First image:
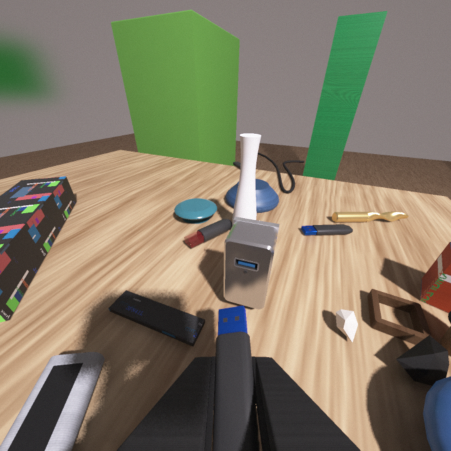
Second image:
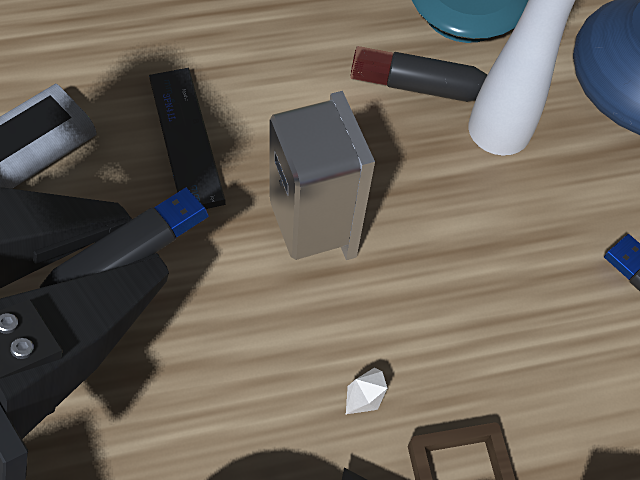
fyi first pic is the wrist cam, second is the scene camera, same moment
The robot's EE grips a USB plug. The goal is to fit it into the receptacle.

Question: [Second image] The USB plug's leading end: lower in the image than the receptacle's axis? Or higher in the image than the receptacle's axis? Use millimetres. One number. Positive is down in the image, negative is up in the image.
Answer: 1.8
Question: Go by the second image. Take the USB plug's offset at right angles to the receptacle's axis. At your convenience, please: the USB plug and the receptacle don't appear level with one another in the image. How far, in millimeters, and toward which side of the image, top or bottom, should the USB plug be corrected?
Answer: Toward the top, 1.8 mm
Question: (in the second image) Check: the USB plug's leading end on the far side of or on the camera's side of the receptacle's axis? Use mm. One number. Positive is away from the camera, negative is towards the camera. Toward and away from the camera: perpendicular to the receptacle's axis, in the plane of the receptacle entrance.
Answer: 3.6
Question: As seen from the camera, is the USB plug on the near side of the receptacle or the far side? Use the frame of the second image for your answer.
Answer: far
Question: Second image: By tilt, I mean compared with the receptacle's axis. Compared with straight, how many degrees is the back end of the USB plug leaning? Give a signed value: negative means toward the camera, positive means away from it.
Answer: -5°
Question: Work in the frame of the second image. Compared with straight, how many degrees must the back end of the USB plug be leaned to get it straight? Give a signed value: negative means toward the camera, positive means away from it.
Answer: +5°
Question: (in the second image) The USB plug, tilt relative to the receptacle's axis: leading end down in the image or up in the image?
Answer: up
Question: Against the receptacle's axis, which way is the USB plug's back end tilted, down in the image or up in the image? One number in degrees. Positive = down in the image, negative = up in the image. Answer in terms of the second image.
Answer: 18
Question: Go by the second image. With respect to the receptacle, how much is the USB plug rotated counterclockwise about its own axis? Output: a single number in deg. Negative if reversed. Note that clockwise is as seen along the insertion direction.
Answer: 16
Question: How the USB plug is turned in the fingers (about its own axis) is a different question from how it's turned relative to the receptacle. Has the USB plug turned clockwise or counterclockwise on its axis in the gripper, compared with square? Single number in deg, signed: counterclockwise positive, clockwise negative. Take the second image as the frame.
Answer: 16
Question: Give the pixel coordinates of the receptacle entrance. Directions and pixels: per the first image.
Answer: [246, 264]
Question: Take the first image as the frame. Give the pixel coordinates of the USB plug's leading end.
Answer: [232, 309]
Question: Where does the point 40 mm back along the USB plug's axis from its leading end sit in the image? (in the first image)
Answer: [235, 432]
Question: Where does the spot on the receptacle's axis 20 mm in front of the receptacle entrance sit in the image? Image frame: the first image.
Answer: [237, 292]
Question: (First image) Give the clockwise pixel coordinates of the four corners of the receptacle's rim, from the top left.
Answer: [235, 258], [257, 263], [256, 270], [235, 265]
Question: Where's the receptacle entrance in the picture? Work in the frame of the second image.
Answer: [281, 173]
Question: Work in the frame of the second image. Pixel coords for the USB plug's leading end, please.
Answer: [197, 201]
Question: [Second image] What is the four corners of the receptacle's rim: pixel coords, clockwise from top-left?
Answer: [275, 152], [287, 185], [287, 194], [275, 161]
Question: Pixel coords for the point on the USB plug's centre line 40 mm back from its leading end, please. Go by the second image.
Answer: [84, 274]
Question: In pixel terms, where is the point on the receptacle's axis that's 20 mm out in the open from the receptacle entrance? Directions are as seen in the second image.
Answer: [218, 189]
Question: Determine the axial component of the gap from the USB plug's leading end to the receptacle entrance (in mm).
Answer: 26.9 mm
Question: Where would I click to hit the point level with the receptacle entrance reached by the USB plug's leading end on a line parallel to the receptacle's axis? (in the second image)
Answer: [280, 179]
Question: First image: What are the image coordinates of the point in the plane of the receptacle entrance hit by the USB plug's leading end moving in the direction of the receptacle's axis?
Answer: [245, 269]
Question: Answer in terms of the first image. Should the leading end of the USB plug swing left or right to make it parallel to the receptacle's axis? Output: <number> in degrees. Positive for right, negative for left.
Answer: 18
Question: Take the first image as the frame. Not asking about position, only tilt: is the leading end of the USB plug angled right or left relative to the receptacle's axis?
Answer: left
